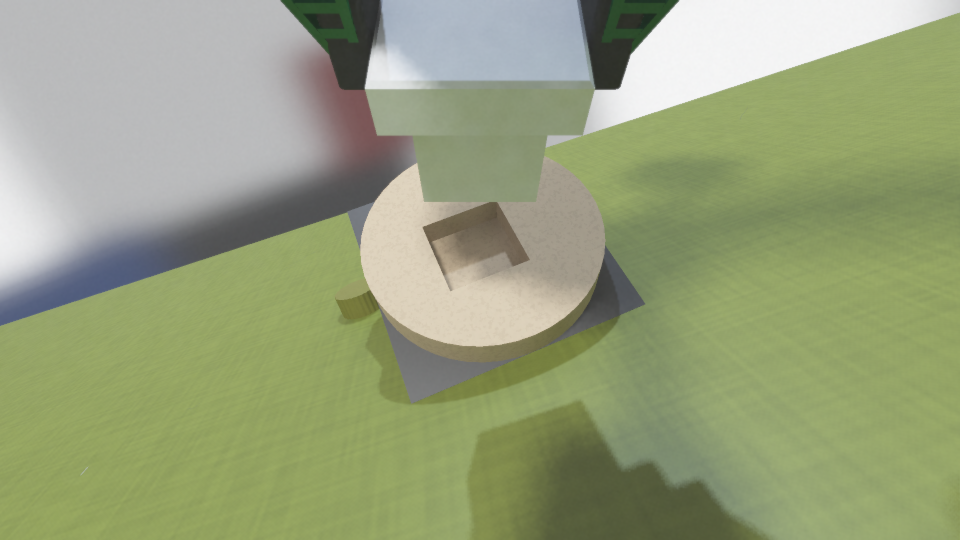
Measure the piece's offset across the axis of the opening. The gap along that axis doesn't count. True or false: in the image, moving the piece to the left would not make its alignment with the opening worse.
True
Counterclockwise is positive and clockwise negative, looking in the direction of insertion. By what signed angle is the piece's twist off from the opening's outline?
-23°
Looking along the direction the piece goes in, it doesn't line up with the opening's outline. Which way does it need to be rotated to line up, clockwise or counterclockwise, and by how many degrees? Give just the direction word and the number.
counterclockwise 23
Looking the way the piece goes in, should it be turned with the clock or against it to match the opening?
Against it
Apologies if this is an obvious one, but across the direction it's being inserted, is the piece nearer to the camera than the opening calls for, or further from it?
nearer
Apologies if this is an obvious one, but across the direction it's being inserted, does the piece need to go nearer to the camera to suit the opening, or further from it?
further
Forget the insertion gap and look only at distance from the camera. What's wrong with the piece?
Too close to the camera.
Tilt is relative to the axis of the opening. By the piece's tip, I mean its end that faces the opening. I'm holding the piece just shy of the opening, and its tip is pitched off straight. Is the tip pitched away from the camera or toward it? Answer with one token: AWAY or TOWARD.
AWAY
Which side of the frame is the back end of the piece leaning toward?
Right
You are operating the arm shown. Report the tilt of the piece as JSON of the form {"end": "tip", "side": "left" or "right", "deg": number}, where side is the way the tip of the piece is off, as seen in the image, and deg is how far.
{"end": "tip", "side": "left", "deg": 4}
